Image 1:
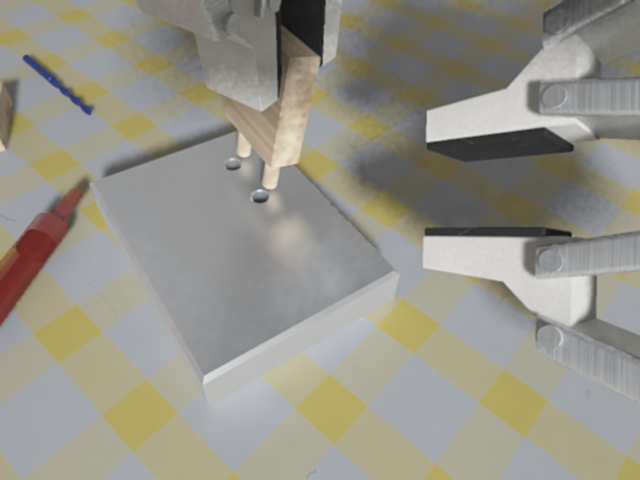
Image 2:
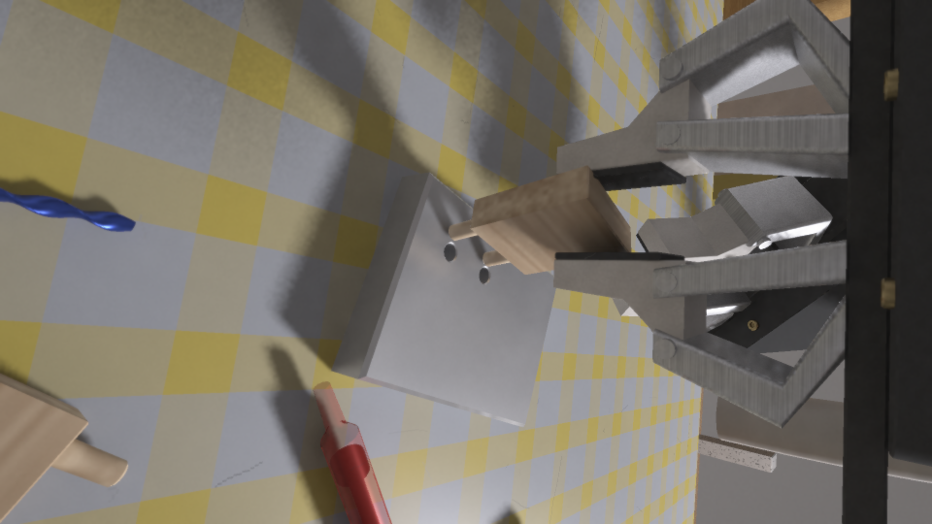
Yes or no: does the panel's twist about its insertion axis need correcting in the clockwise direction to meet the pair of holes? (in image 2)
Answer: No

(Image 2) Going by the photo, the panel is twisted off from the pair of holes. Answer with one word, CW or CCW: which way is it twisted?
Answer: CW

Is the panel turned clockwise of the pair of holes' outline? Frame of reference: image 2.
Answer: Yes.

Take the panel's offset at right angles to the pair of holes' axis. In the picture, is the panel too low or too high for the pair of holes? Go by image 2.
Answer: It's too high in the picture.

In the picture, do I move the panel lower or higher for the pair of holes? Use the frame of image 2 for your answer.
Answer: Move it lower in the picture.

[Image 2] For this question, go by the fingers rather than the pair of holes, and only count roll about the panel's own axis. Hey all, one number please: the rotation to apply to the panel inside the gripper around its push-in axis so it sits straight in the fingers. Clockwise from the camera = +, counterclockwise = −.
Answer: -24.5°

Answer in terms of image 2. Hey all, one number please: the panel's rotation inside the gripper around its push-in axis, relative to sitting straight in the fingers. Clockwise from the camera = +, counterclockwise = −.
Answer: 24.5°

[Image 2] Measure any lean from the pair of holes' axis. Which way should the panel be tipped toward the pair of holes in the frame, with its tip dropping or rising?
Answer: rising

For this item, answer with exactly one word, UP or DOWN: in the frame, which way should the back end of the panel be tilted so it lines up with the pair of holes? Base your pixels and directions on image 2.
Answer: DOWN

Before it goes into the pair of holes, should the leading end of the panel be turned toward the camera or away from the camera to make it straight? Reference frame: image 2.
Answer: away
